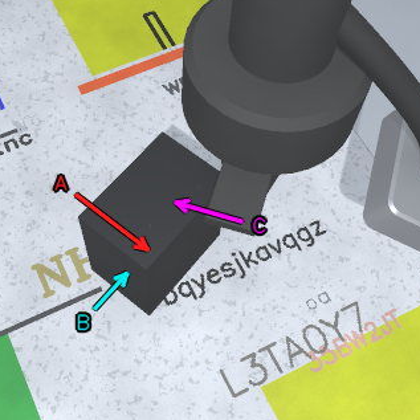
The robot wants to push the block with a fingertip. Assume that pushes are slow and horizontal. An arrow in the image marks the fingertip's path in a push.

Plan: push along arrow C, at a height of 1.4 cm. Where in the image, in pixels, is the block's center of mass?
(155, 226)

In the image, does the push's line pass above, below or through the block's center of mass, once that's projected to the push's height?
Above it

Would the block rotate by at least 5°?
Yes
